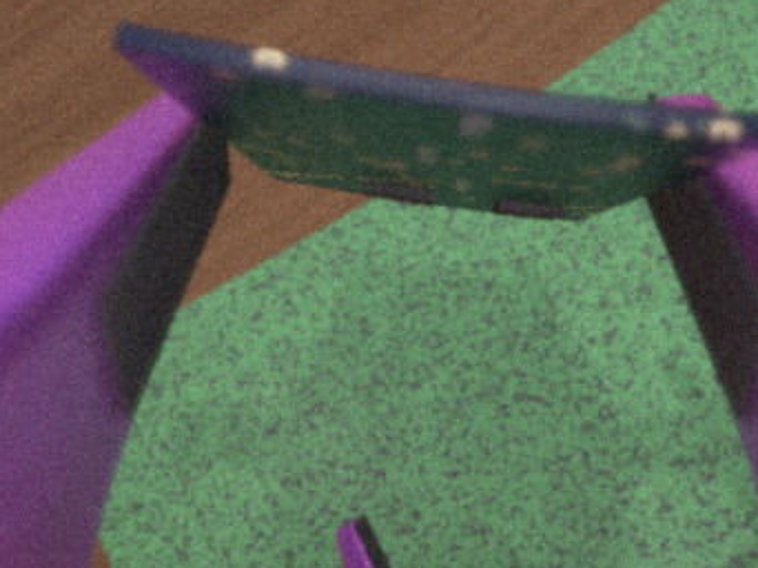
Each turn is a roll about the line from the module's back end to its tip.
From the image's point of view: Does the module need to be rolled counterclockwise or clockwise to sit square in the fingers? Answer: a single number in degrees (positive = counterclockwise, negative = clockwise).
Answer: 8

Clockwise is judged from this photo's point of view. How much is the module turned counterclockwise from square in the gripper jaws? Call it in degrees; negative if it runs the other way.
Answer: -8

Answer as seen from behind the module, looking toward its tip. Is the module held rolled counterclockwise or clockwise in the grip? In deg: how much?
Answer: clockwise, 8°

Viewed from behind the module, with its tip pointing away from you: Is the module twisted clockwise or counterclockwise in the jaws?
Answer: clockwise
